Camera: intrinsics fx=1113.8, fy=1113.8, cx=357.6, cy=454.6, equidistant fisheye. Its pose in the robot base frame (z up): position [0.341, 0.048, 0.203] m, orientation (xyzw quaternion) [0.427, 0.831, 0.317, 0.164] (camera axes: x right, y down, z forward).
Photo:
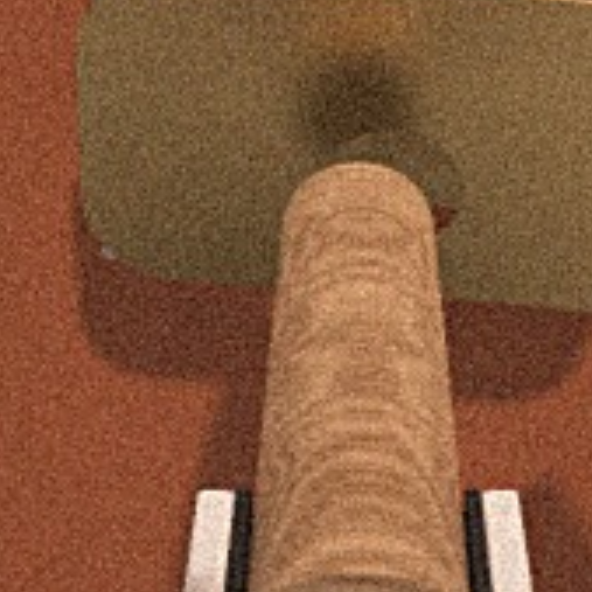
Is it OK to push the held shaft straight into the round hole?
No. Move the held shaft 5.6 mm to the right and 6.4 mm further from the camera. Then guide it straight in.
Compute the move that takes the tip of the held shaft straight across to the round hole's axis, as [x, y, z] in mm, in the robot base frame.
[1.7, 8.3, 0.0]
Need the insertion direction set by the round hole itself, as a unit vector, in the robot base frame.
[0.00, 0.00, -1.00]
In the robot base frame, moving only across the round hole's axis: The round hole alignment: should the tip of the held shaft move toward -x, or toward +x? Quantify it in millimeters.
1.7 mm +x
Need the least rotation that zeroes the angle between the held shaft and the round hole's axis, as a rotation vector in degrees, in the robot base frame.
[0, 0, 0]
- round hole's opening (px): (392,193)
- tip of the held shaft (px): (358,228)
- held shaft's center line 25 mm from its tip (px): (358,325)
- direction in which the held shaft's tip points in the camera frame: [0.00, -0.67, 0.74]
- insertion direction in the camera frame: [0.00, -0.67, 0.74]
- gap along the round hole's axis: 22.7 mm
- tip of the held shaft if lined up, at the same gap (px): (396,264)
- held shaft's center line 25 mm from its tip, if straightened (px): (357,325)
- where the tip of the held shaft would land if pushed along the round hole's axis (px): (358,160)
